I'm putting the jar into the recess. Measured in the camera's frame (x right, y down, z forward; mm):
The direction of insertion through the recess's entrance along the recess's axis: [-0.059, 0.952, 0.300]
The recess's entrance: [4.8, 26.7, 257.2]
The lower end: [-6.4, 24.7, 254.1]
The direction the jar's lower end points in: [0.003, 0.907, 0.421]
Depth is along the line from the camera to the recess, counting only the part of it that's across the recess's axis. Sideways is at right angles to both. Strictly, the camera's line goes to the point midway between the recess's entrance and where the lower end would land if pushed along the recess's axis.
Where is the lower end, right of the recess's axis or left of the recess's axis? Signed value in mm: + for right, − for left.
-11.3
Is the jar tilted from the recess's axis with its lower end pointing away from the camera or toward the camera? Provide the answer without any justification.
Away
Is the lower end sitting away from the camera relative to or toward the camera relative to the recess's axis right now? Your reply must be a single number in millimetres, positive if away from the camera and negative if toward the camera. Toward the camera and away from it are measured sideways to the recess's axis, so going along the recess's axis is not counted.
-2.6
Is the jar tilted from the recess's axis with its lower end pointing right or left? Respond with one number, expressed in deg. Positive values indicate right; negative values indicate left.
3
